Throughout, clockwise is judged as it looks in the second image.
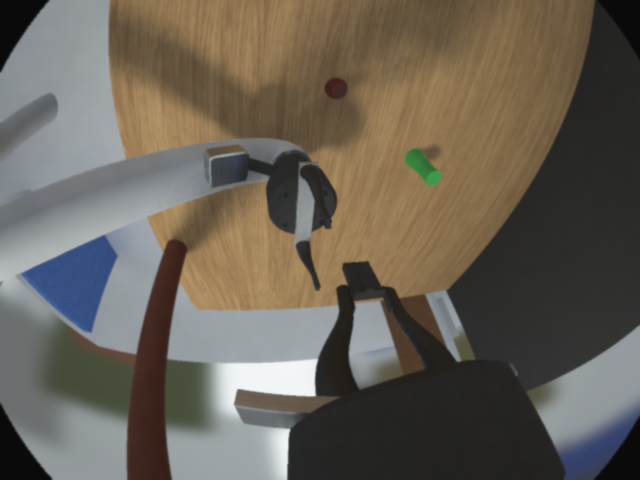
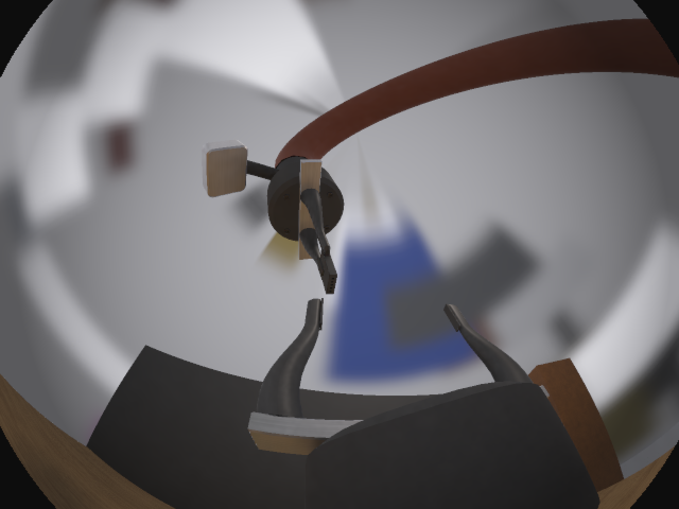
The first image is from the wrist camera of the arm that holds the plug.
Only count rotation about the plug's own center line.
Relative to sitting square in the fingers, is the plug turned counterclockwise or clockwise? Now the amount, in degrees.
5° clockwise

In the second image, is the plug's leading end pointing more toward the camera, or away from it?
Toward

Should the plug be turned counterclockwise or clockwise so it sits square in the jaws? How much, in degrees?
5° counterclockwise
